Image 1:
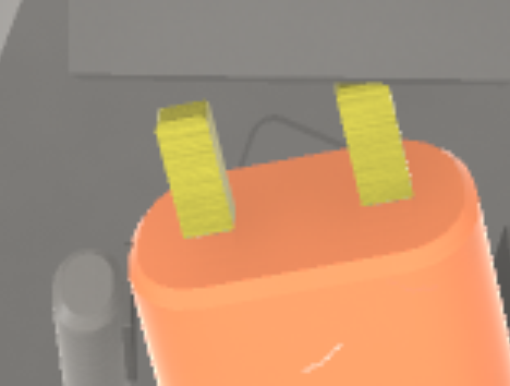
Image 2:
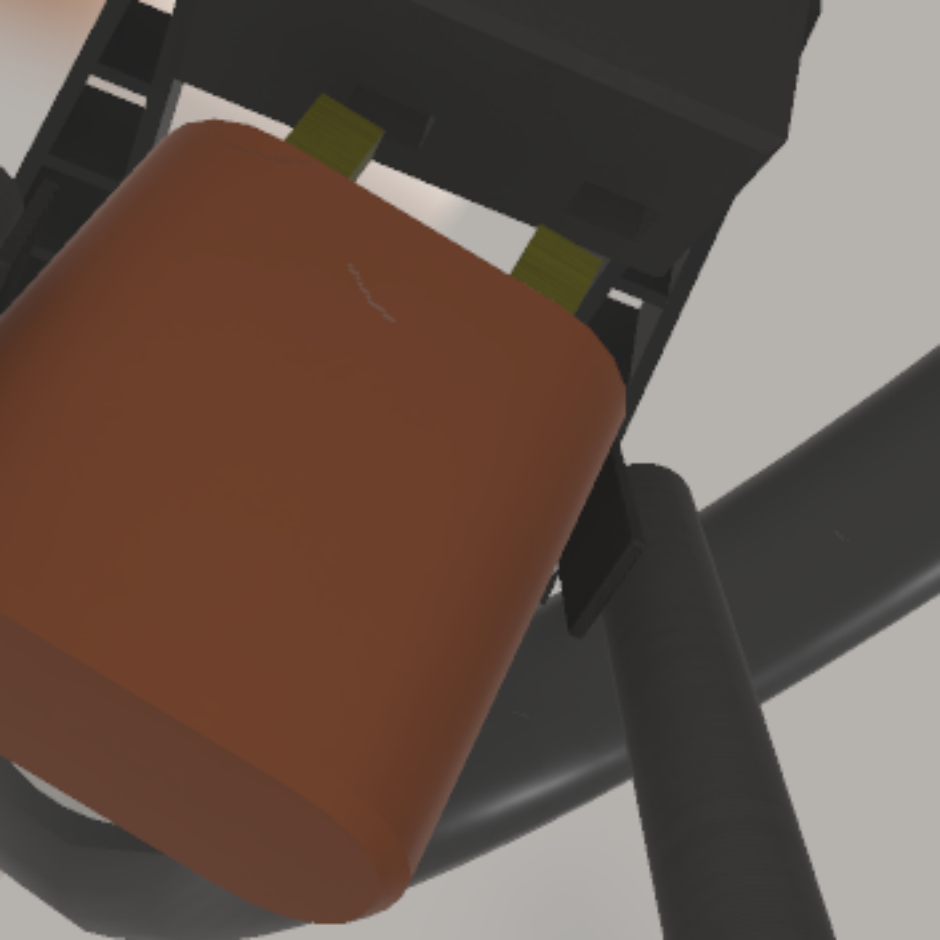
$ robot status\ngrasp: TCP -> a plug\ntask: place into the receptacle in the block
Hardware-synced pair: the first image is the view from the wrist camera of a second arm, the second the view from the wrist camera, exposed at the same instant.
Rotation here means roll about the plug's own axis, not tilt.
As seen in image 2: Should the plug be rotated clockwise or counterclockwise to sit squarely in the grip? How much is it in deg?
Clockwise, 6°
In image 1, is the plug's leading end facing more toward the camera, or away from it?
Toward
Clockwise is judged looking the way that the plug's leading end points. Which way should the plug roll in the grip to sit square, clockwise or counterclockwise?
Clockwise
